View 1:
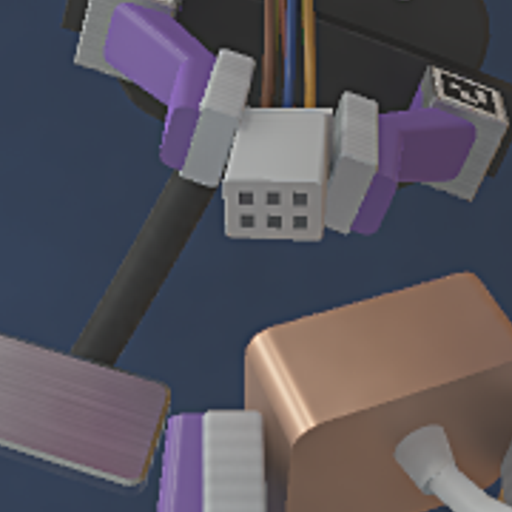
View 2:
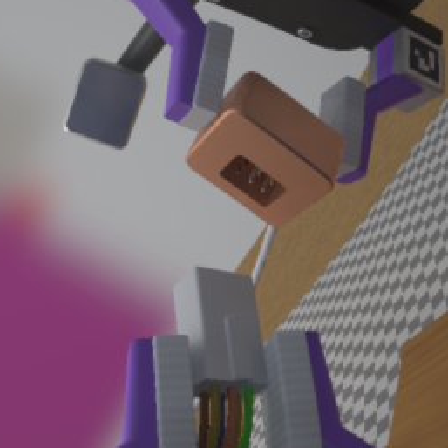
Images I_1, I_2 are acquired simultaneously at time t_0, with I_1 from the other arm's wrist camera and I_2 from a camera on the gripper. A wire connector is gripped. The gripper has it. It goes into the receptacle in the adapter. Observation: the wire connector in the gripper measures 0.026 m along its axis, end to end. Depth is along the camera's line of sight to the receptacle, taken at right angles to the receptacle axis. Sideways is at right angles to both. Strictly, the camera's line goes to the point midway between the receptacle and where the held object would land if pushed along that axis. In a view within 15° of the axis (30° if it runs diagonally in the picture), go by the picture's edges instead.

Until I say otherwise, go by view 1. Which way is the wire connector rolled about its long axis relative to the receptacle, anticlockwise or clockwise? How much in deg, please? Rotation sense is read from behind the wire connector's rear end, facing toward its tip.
1° clockwise
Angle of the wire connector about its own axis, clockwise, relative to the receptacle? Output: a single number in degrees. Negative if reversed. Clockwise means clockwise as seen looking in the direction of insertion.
+1
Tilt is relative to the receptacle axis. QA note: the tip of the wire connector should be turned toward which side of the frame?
Right
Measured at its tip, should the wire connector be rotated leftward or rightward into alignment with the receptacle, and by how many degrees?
Rightward, 20°
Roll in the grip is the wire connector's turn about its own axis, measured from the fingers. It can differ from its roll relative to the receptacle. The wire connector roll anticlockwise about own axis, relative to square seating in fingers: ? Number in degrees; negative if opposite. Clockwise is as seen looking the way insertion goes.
-20
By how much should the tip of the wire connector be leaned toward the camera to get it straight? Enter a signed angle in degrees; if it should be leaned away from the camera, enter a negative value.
-22°
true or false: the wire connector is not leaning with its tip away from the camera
true
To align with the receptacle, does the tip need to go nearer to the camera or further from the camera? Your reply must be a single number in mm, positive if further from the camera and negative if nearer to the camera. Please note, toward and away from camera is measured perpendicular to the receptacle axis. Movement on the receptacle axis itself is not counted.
-2.1
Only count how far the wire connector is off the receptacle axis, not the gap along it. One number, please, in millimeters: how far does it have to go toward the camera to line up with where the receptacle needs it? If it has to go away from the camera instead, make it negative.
+2.1 mm
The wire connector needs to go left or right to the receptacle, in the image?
Right
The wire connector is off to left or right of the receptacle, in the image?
Left
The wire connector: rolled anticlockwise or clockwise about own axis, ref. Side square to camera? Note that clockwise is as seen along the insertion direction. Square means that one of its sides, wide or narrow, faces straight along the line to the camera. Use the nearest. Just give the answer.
Clockwise
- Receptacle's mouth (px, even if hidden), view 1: (366, 352)
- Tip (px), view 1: (273, 210)
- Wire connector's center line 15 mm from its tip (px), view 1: (281, 165)
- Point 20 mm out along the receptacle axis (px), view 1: (307, 255)
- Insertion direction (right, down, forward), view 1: [0.20, 0.64, -0.74]
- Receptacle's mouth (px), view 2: (252, 181)
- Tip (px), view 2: (212, 281)
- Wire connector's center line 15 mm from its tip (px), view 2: (220, 343)
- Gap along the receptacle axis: 33.6 mm
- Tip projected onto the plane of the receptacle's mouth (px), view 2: (257, 178)
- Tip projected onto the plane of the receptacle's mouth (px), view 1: (365, 363)
